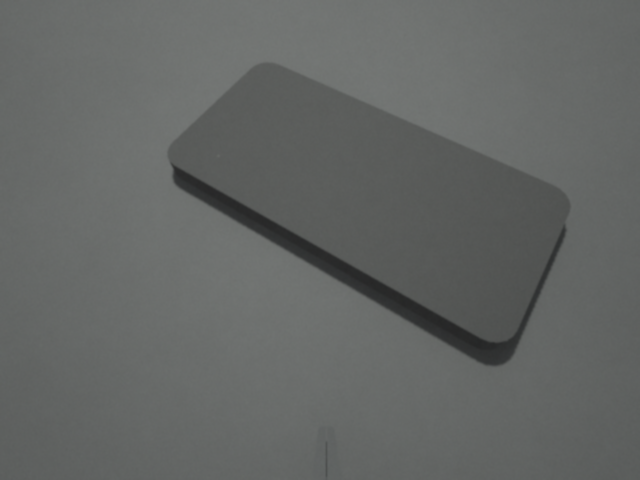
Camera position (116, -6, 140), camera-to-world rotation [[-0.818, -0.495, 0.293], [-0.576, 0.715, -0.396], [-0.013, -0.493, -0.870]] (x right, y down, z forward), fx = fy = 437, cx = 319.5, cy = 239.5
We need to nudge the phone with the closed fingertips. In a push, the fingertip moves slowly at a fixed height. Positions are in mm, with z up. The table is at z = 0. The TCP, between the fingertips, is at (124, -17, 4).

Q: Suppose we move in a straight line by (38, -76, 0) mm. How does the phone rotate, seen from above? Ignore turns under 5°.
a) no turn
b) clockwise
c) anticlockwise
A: a
